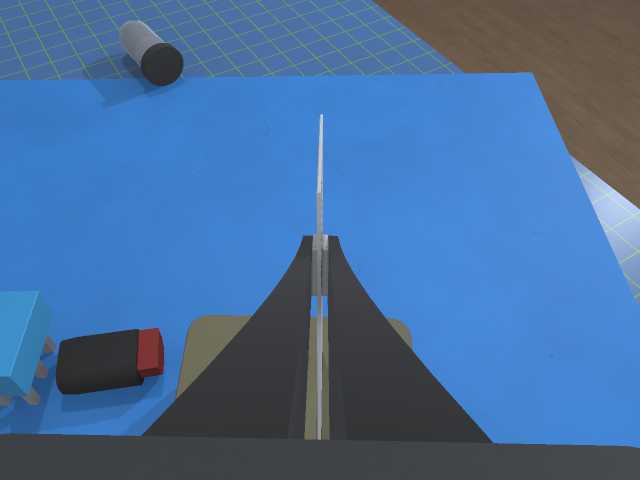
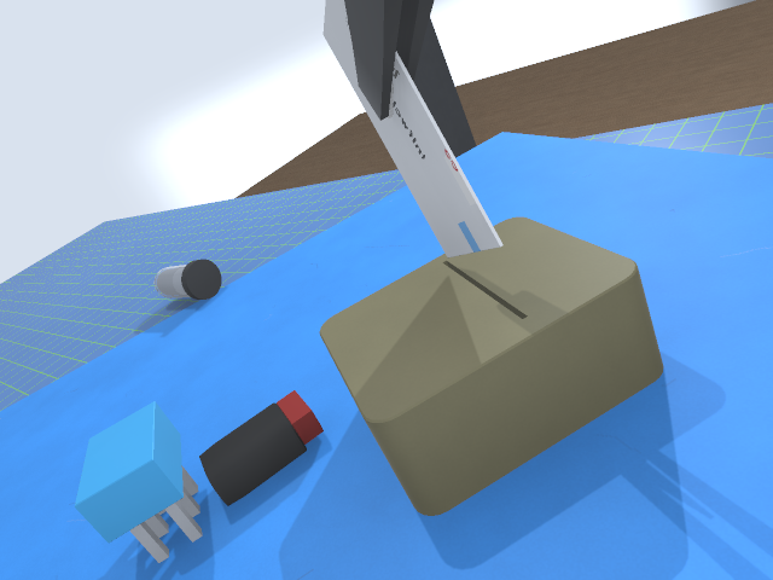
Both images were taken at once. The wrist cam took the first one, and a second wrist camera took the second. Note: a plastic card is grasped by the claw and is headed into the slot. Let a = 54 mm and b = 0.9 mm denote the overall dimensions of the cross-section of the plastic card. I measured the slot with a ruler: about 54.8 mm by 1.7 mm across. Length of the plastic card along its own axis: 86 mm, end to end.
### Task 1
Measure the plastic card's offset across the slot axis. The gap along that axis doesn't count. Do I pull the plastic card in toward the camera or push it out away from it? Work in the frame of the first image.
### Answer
Push it out away from the camera, 4 mm.

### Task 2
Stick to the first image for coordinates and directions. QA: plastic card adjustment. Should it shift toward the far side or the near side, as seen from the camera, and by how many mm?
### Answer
Far side, 4 mm

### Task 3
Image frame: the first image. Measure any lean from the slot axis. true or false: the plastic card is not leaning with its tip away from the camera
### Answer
true
